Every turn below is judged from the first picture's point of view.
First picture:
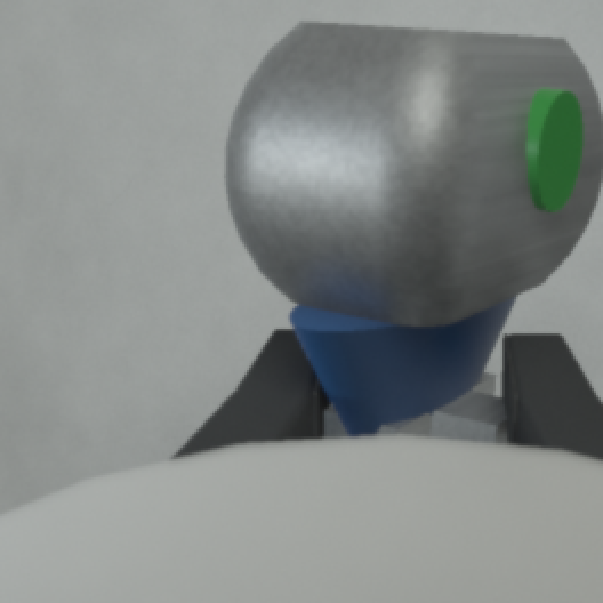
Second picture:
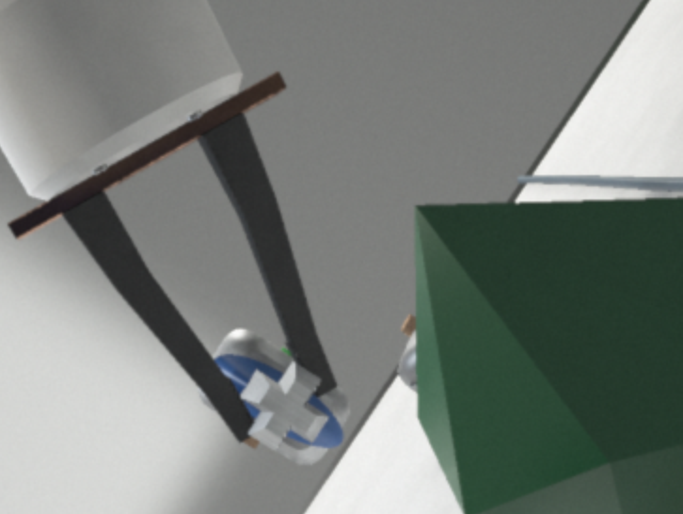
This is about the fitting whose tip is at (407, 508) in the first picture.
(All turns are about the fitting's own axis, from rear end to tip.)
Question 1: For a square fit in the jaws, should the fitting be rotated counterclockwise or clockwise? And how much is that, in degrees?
counterclockwise, 27.9°

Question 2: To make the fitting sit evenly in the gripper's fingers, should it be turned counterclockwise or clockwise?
counterclockwise

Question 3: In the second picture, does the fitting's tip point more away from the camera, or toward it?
toward
